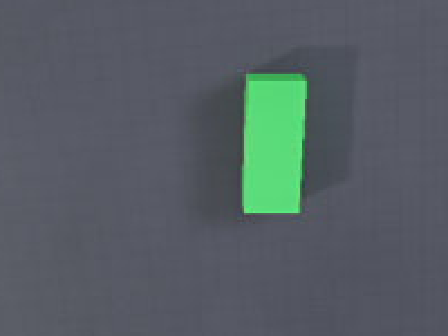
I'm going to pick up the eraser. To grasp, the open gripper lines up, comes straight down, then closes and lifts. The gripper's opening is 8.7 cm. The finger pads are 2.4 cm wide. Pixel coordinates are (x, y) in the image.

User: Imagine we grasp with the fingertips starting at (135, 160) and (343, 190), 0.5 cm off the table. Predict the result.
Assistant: It's held firmly, and lifts cleanly.
